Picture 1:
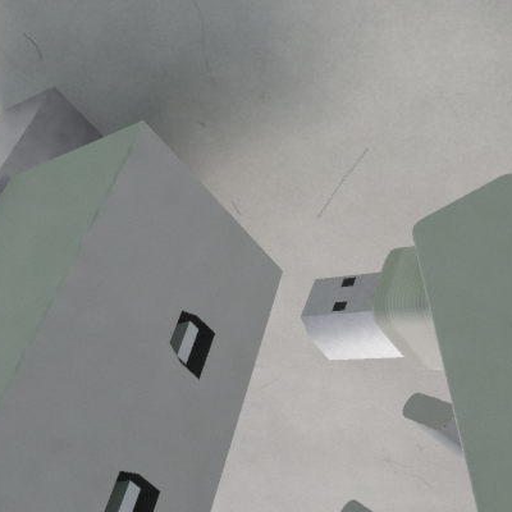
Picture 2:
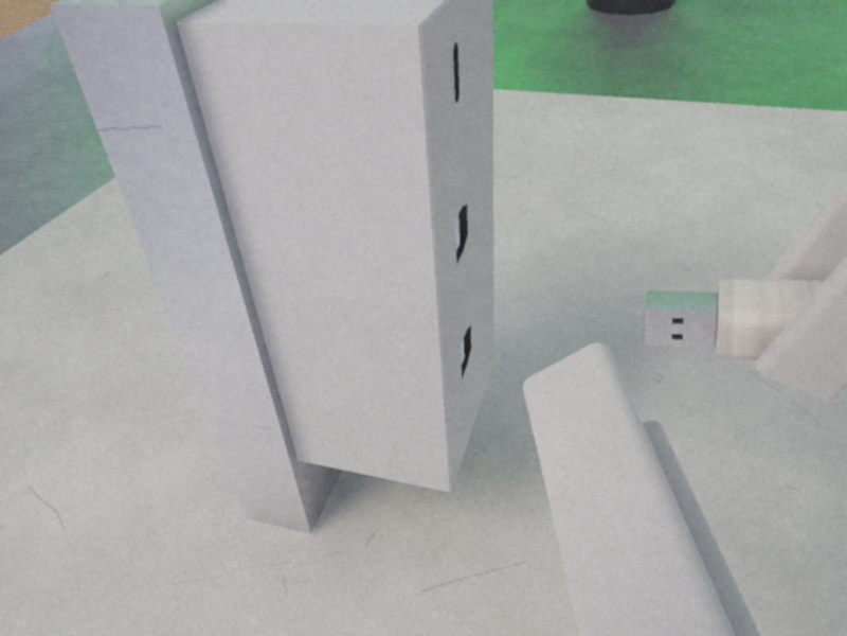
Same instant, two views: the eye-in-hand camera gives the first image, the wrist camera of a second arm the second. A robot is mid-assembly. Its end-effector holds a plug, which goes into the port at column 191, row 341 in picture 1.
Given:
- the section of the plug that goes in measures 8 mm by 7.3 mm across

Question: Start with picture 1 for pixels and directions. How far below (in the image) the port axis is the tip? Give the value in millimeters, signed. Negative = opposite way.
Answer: 0.6
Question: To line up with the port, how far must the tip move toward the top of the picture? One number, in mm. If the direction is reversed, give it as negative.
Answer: 0.6
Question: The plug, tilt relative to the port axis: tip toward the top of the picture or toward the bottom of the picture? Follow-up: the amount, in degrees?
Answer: Up, 7°
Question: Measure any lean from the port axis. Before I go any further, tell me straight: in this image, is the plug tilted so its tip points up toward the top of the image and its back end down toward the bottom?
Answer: Yes
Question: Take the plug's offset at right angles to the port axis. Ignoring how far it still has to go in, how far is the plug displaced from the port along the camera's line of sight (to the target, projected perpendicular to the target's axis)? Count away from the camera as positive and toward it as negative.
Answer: -11.0 mm
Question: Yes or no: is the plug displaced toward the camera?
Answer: Yes
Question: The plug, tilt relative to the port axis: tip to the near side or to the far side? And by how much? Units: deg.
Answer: Far side, 4°
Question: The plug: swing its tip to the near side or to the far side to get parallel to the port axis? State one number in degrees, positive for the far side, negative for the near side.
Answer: -4
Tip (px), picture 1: (322, 315)
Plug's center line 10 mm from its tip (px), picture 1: (390, 310)
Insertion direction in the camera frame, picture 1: [-0.79, 0.29, 0.54]
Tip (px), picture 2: (644, 314)
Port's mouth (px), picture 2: (466, 349)
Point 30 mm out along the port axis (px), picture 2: (627, 373)
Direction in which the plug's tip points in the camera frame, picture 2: [-0.93, -0.04, 0.37]
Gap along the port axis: 31.6 mm
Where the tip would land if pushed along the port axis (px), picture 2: (474, 293)
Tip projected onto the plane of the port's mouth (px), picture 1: (142, 357)
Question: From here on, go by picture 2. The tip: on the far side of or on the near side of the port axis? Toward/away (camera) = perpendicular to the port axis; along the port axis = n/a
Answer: Far side
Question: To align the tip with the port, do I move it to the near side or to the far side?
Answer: Near side
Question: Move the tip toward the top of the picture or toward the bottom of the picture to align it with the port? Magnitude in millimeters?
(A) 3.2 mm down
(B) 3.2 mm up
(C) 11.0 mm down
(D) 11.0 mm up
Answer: C
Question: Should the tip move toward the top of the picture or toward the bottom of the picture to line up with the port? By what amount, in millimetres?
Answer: Down, 11.0 mm
